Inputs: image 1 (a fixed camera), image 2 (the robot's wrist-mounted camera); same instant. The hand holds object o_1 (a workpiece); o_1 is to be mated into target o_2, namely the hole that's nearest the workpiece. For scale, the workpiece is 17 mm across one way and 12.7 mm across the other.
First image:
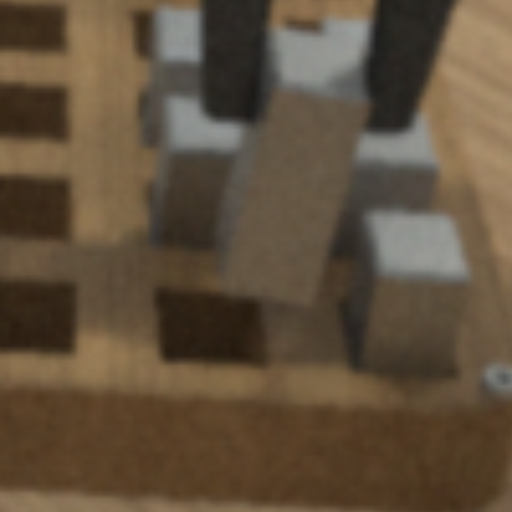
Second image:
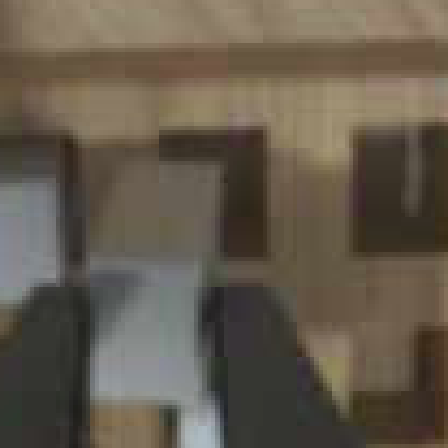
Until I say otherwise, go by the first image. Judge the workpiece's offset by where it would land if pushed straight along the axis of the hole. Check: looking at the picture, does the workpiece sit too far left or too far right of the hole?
Too far right
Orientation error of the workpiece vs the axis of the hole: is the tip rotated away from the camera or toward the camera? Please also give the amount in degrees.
1 degree toward
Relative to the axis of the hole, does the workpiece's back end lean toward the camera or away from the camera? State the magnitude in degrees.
1 degree away
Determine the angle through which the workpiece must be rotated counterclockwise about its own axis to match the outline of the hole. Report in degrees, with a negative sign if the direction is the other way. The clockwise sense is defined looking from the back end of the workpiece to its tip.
2
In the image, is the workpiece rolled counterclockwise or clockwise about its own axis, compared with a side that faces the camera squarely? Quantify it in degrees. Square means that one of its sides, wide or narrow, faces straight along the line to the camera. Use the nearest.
10 degrees counterclockwise
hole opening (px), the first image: [210, 326]
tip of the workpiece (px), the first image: [261, 272]
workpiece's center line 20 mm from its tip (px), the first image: [296, 144]
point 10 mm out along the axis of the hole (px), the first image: [219, 265]
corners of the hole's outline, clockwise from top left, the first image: [153, 287], [259, 293], [270, 368], [159, 361]
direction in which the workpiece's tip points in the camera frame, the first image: [-0.16, 0.78, 0.60]
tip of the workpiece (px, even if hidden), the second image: [173, 221]
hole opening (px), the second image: [215, 196]
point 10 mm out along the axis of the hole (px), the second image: [218, 223]
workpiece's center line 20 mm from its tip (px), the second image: [157, 287]
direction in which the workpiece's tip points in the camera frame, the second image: [0.10, -0.33, 0.94]
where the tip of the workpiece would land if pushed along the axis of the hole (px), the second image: [172, 194]
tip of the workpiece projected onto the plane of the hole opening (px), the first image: [252, 330]
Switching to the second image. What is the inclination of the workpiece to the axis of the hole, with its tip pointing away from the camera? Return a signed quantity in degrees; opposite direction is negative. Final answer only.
0
